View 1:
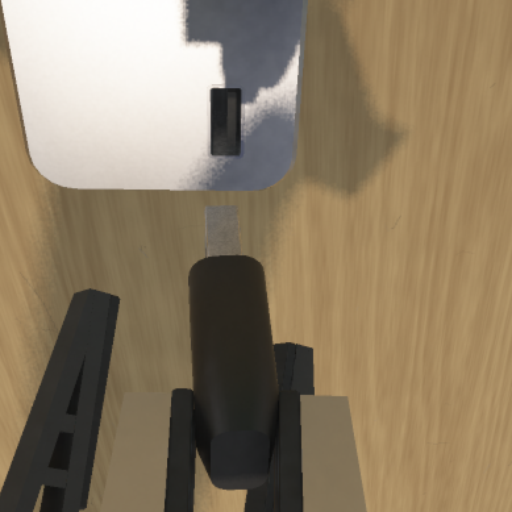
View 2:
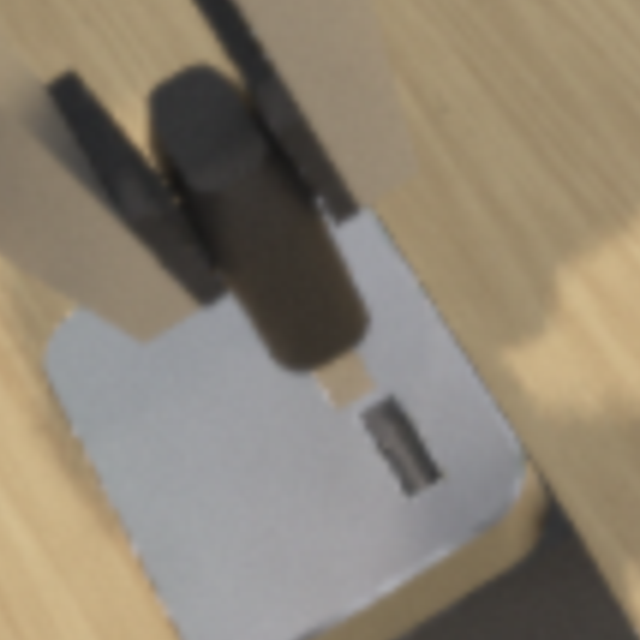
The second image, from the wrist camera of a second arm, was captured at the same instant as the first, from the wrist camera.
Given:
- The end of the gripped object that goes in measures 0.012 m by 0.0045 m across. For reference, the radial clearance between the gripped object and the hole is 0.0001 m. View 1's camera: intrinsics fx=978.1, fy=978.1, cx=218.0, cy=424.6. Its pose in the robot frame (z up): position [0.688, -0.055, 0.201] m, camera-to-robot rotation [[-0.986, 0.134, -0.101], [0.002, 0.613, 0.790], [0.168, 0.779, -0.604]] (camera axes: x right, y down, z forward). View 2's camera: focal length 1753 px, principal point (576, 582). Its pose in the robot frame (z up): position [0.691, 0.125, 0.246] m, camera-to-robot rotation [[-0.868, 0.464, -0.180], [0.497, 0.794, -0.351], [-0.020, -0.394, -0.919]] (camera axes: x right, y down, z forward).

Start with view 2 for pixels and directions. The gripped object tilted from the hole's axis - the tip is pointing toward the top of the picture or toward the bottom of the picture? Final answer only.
Down
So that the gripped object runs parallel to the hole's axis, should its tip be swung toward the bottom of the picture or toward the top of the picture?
Up
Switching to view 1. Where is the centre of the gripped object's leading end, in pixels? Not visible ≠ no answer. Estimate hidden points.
(220, 238)
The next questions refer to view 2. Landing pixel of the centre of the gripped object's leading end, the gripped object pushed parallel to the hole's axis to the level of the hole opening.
(402, 451)
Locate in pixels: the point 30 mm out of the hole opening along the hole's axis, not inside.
(312, 328)
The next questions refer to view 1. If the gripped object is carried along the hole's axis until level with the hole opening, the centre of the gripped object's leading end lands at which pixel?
(224, 126)
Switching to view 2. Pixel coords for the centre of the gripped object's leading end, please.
(328, 354)
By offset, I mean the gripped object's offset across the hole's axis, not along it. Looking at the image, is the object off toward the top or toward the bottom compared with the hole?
It's off toward the bottom of the image.
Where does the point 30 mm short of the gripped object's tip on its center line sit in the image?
(236, 183)
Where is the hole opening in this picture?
(400, 446)
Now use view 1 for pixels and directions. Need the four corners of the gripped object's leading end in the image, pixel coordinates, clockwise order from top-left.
(204, 205), (237, 203), (236, 269), (205, 271)
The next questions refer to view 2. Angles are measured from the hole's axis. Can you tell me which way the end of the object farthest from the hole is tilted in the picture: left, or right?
Right
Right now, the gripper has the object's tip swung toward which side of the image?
Left
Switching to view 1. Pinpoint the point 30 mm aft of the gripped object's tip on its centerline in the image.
(235, 407)
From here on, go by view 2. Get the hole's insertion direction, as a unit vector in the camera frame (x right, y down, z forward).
[0.19, 0.30, 0.94]
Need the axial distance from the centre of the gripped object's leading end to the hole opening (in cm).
2.56 cm
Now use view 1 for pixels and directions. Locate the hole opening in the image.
(225, 122)
